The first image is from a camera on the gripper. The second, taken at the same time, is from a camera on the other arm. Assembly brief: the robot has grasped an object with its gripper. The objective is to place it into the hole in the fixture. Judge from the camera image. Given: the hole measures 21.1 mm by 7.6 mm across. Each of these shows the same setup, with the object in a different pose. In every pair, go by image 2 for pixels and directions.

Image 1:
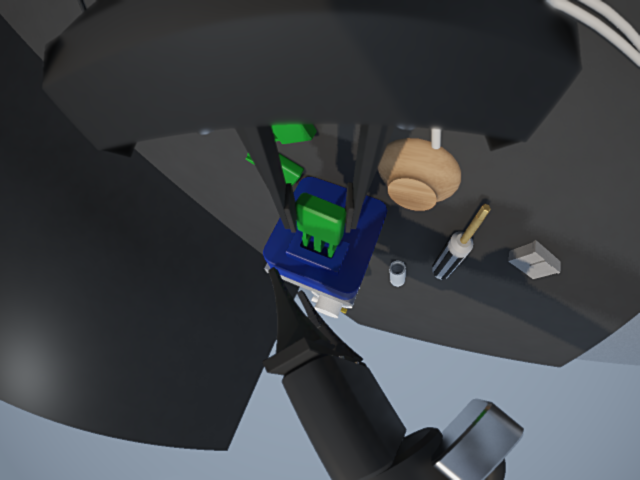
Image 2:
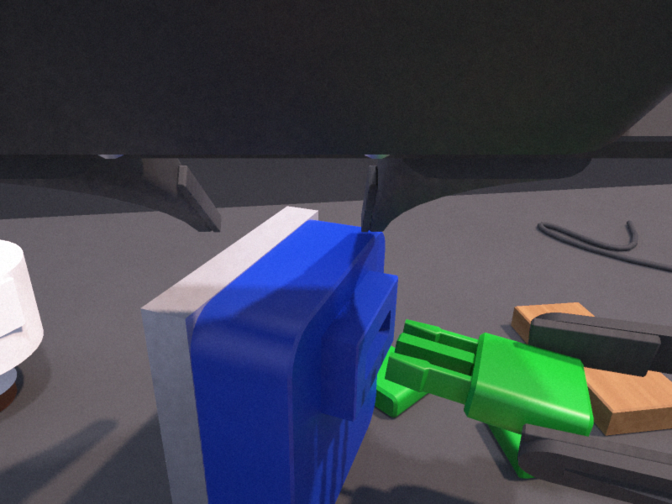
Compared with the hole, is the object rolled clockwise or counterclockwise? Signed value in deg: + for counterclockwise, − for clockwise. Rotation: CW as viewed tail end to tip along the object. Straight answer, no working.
-3
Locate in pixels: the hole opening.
[378, 342]

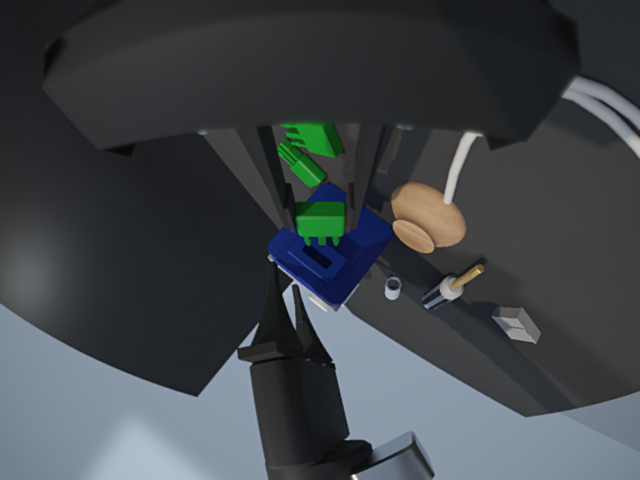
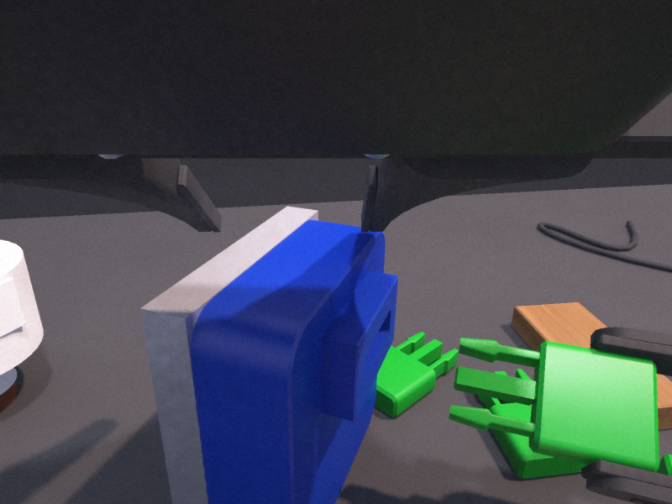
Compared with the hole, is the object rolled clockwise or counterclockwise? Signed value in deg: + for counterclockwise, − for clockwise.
38
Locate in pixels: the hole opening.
[378, 342]

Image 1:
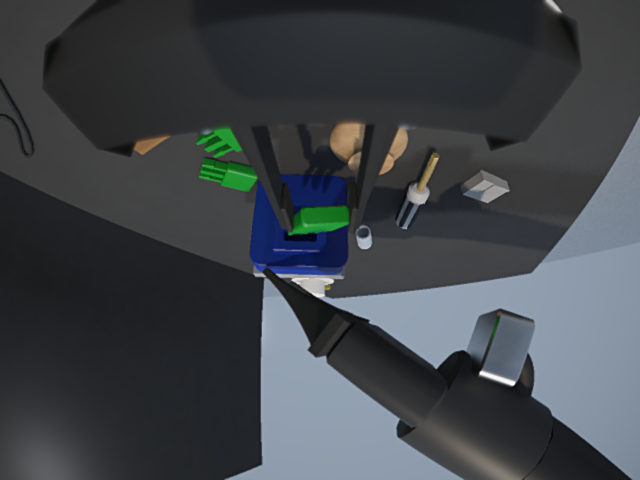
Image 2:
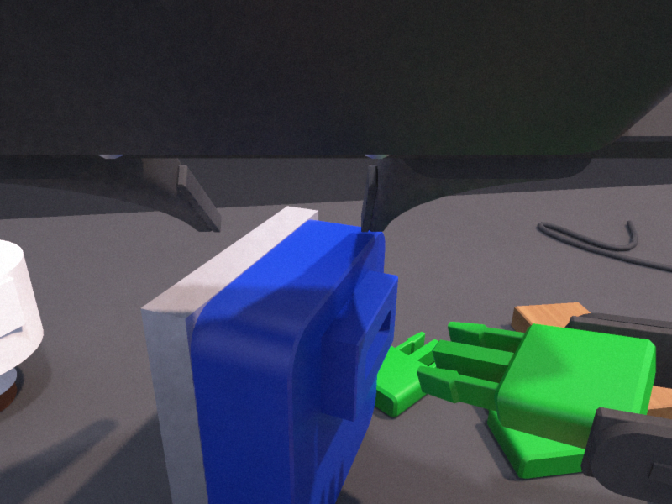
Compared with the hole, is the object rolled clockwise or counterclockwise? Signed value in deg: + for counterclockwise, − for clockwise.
10
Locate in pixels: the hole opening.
[378, 342]
